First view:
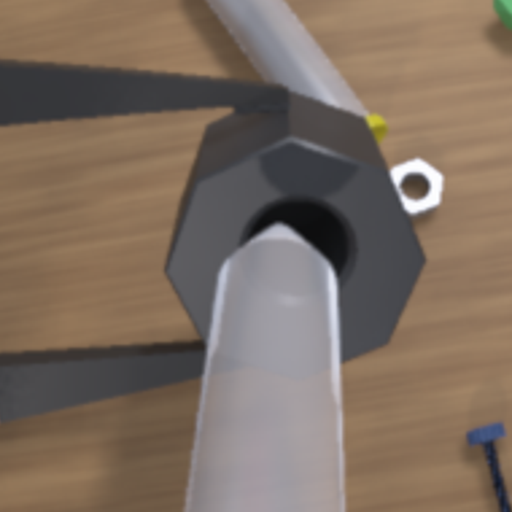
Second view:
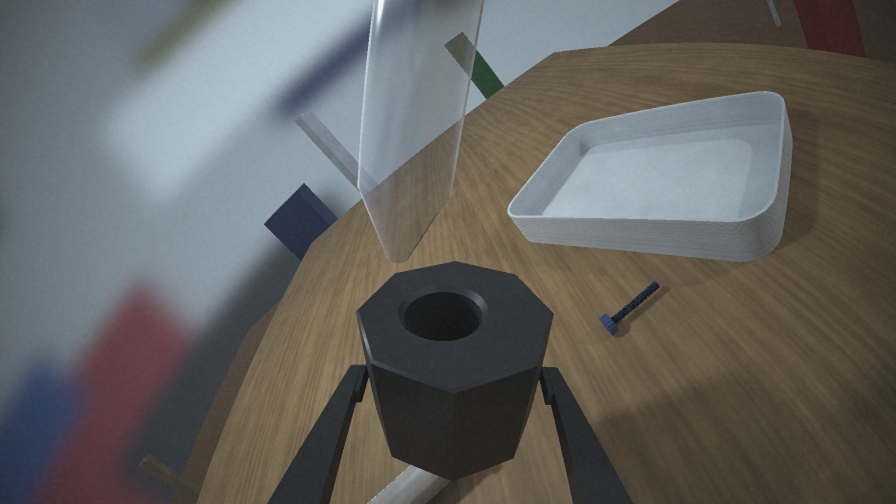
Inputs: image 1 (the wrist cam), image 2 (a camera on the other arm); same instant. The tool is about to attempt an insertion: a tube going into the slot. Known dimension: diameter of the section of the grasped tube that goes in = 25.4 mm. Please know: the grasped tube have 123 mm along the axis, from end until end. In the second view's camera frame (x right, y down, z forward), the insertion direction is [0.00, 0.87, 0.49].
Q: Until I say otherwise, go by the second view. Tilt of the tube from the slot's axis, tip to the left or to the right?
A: Left
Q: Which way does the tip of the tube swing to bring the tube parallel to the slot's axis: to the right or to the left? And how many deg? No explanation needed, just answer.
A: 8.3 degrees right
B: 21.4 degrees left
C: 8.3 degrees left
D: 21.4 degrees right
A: A
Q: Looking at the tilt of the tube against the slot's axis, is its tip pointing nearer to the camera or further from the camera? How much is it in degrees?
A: 3.7 degrees further
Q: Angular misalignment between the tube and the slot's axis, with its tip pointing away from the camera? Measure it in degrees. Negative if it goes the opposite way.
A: +3.7
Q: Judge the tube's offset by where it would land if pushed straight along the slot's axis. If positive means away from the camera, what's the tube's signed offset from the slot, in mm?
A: -3.2 mm
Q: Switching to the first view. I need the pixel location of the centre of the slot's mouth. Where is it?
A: (298, 251)
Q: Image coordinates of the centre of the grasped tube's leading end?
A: (279, 237)
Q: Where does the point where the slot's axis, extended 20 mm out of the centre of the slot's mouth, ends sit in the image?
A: (301, 282)
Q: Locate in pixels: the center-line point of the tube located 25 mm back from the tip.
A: (276, 295)
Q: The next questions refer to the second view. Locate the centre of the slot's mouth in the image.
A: (443, 310)
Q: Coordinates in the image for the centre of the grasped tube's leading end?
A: (397, 257)
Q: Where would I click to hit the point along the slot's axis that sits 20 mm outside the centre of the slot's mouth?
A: (442, 259)
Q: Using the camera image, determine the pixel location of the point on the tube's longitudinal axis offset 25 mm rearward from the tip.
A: (405, 179)
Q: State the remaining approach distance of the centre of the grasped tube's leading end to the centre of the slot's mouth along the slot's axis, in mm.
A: 23.6 mm
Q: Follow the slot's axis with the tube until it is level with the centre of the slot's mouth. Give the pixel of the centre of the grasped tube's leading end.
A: (403, 318)
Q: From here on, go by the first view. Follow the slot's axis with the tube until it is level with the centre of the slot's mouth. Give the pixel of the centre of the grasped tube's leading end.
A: (277, 204)
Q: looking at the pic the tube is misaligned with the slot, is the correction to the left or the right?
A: to the right
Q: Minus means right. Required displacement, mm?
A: -4.3 mm
